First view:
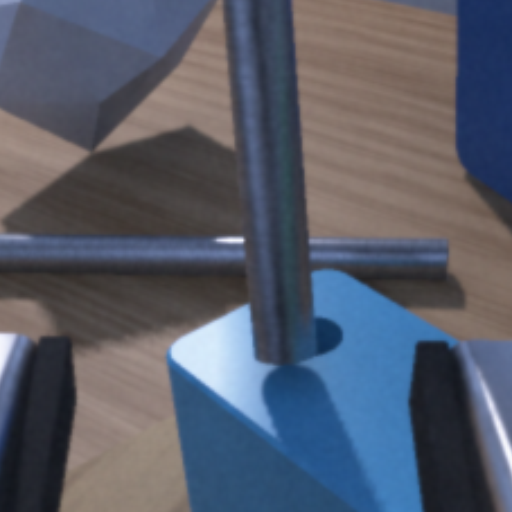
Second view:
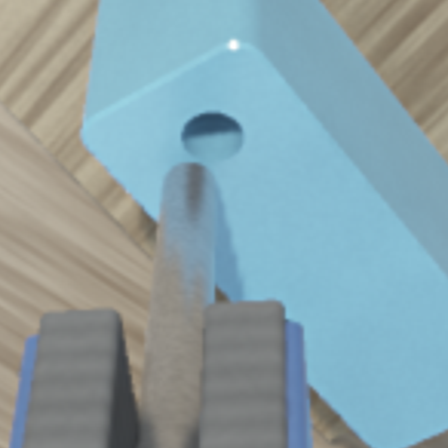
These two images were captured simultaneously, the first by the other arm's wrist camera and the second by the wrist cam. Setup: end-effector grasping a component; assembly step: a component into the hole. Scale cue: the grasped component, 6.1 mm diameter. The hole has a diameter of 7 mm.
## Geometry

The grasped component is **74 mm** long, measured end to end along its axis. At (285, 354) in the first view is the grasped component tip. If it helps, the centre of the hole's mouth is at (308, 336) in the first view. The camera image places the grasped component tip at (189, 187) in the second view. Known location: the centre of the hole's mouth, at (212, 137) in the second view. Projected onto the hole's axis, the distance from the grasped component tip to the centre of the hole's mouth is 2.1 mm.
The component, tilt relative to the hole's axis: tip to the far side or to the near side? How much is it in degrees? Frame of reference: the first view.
17° to the near side
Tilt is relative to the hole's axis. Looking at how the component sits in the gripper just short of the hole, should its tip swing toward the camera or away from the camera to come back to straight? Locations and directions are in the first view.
Its tip should swing 17° away from the camera.
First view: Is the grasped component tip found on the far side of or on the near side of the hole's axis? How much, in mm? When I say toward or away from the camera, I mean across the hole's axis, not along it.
5.5 mm to the near side
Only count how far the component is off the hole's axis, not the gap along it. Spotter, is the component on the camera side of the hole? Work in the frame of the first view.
Yes
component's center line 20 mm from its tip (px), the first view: (268, 147)
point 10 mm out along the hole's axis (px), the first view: (302, 252)
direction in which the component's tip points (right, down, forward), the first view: [0.09, 0.93, 0.35]
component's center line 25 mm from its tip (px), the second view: (182, 286)
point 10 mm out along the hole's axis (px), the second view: (210, 195)
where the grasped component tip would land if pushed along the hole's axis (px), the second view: (190, 175)
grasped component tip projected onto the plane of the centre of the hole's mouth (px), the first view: (287, 371)
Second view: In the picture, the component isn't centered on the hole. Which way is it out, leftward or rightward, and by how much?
Leftward, 2.3 mm
